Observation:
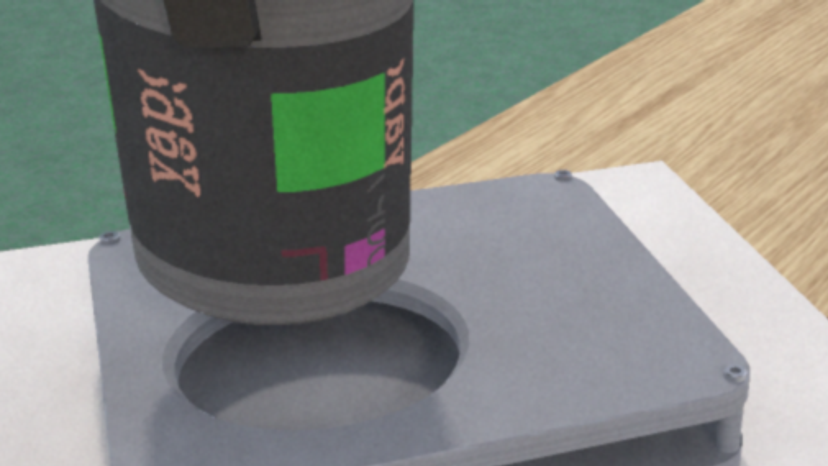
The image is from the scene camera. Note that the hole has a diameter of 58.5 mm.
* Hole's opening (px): [318, 343]
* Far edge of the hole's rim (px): [307, 278]
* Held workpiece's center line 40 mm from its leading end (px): [262, 56]
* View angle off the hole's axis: 59°
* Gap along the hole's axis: 20.8 mm
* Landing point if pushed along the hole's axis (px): [290, 345]
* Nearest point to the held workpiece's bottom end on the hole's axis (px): [306, 252]

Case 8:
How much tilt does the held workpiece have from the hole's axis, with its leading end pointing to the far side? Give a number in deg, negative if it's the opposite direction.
6

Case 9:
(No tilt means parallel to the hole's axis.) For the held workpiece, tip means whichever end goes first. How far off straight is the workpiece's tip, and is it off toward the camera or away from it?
6°, away from the camera

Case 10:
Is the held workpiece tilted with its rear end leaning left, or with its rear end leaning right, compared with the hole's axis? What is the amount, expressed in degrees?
Right, 4°
